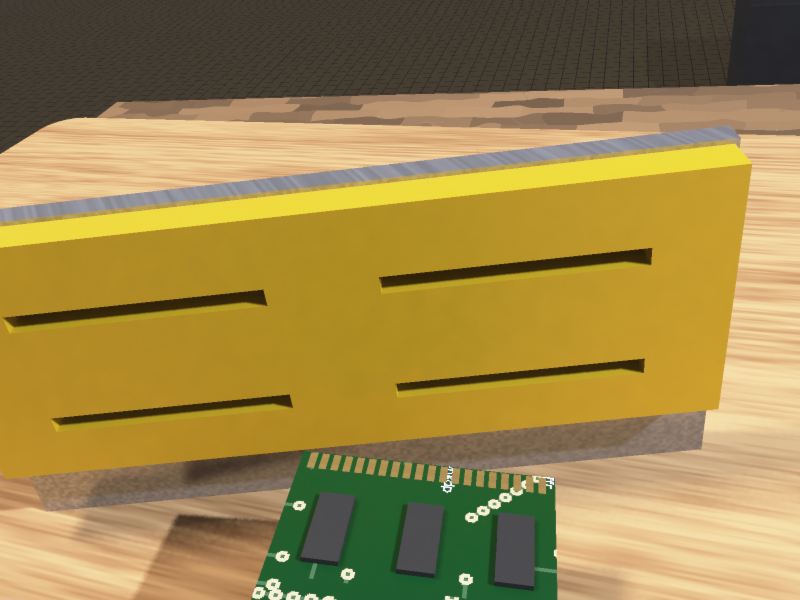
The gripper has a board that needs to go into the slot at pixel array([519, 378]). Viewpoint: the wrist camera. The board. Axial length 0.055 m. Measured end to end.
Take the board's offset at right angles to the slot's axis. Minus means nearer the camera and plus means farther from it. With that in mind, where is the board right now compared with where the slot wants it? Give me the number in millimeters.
+4.7 mm
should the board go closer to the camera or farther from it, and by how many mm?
closer to the camera, 4.7 mm
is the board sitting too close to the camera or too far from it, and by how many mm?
too far from the camera, 4.7 mm
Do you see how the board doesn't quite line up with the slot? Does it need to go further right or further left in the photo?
It needs to go further right.
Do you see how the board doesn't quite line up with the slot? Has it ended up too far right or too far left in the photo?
It's ended up too far left.
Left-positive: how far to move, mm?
-17.8 mm
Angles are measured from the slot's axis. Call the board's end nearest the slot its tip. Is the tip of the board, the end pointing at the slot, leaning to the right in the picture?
Yes
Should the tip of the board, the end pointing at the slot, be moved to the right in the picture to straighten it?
No
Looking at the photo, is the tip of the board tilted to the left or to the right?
To the right.
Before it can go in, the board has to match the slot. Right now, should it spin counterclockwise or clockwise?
counterclockwise
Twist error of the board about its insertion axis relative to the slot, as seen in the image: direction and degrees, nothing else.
clockwise 7°
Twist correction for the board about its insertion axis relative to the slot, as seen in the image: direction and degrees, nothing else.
counterclockwise 7°
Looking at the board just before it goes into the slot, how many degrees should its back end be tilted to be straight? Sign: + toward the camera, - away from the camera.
-3°
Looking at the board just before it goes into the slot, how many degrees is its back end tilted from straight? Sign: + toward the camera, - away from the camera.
+3°
